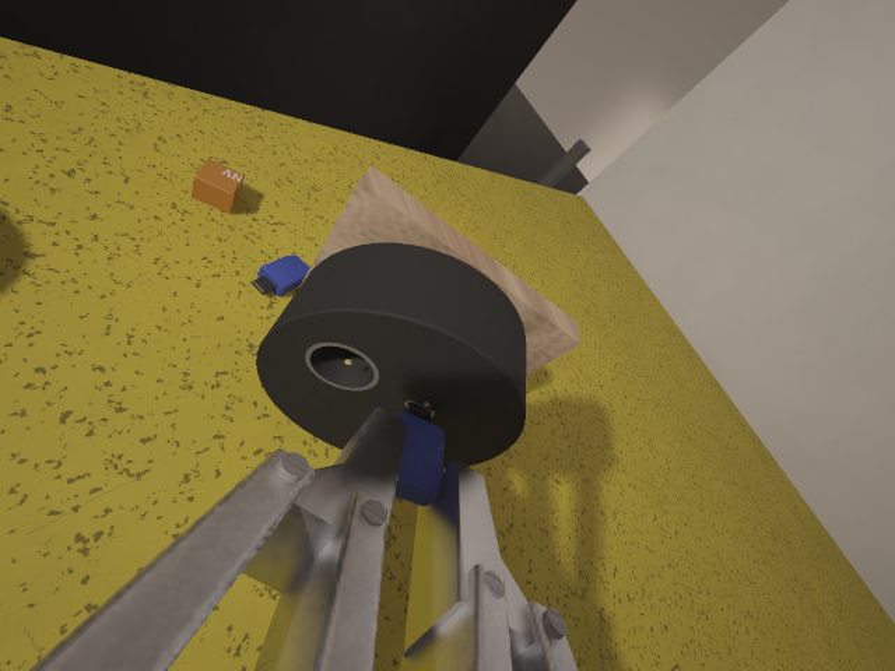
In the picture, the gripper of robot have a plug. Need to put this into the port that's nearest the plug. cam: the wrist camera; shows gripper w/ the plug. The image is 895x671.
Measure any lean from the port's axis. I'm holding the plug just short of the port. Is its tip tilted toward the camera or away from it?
Away from the camera.
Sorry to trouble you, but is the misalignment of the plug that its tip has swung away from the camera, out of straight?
Yes
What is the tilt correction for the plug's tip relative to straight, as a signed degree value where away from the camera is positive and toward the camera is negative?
-13°
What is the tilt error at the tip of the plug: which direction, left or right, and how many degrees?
Left, 6°
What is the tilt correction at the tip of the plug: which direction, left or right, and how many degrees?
Right, 6°
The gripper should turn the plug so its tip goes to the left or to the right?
So the tip goes to the right.
